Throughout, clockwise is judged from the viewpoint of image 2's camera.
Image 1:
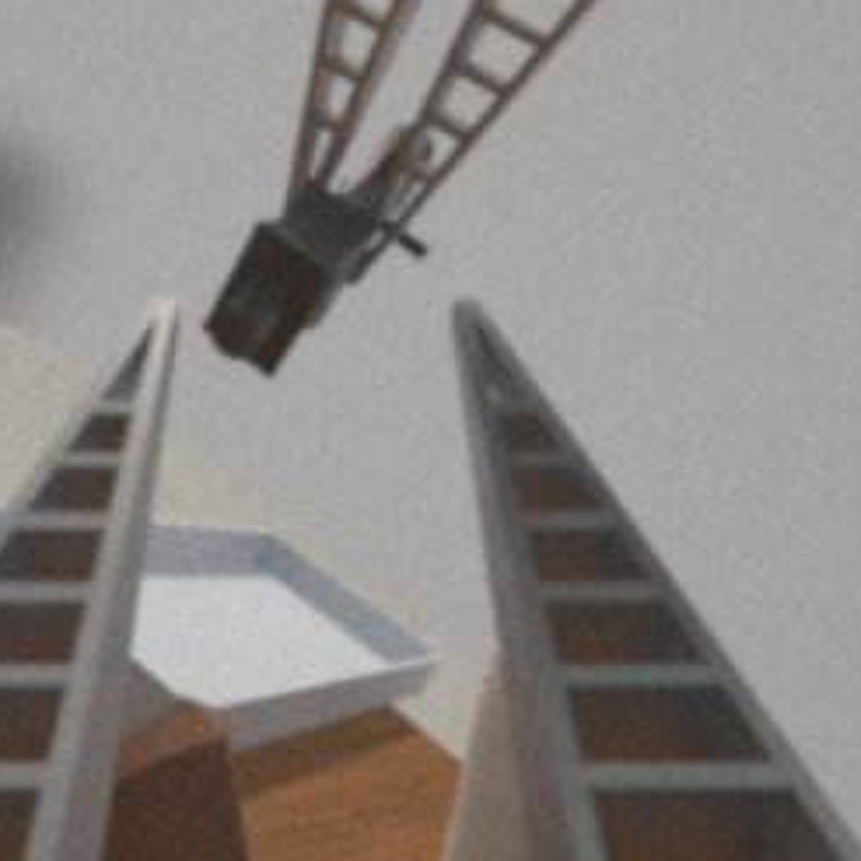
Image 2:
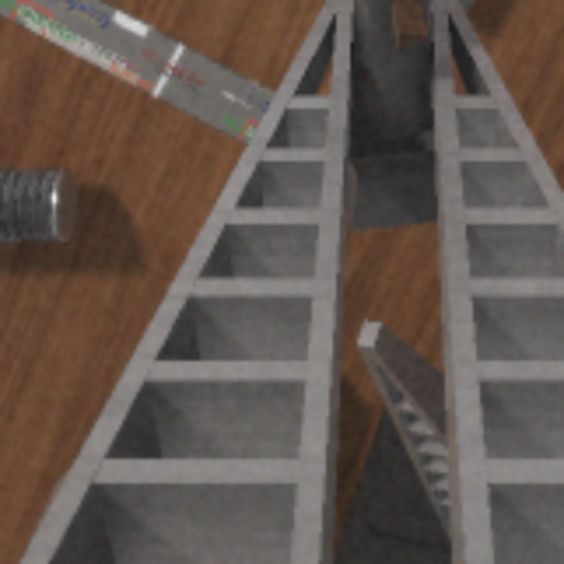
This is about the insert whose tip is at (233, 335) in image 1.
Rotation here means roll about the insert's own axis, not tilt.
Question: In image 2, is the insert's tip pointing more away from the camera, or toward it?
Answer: Away
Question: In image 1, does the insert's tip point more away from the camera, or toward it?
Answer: Toward
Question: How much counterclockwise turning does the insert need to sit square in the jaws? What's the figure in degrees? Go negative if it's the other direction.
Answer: -7
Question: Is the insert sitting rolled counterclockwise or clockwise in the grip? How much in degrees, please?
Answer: 7° counterclockwise
